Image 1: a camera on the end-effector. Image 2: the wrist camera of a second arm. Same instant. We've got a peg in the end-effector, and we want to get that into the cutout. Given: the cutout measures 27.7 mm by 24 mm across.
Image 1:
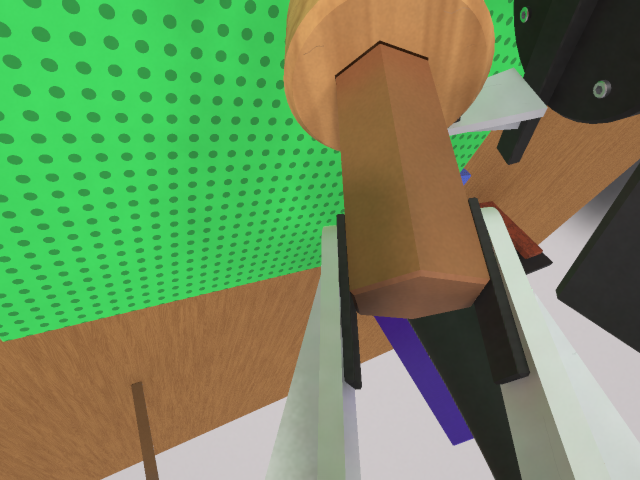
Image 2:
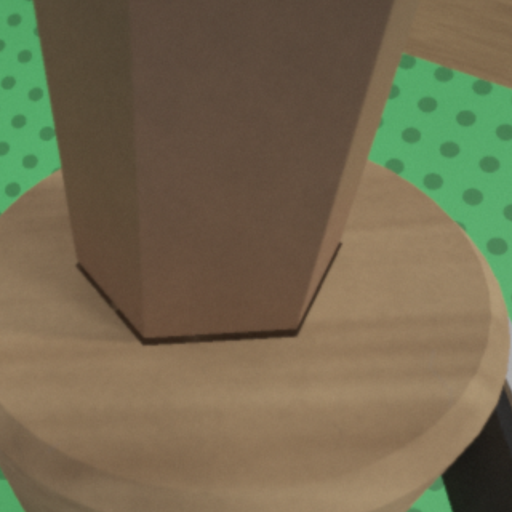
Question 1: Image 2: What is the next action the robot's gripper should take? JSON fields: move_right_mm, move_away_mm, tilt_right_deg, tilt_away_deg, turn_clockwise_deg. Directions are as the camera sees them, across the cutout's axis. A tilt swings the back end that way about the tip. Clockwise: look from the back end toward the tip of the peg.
{"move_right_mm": 0.0, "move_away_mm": 0.0, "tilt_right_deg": 0, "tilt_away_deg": 0, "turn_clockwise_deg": 0}
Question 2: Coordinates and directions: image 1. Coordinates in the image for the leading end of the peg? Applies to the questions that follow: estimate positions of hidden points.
(381, 90)
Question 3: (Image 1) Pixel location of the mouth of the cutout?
(381, 89)
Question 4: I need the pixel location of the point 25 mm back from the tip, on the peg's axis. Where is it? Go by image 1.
(392, 158)
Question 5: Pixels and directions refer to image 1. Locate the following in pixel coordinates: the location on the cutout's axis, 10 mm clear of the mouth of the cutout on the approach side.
(385, 114)
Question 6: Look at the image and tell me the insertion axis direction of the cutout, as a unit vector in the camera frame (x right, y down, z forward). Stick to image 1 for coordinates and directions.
[-0.02, -0.88, 0.48]
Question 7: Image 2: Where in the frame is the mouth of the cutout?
(203, 255)
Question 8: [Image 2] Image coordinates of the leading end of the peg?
(204, 253)
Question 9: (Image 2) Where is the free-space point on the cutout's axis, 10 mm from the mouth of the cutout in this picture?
(210, 171)
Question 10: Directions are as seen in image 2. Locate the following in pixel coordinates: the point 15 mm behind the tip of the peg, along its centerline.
(214, 116)
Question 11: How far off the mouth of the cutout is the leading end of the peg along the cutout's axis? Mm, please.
0 mm
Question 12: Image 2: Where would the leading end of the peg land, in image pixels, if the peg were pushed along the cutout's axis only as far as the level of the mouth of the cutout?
(203, 255)
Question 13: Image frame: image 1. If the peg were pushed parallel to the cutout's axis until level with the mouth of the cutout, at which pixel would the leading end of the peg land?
(381, 89)
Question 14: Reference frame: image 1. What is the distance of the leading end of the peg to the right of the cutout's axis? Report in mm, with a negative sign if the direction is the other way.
0
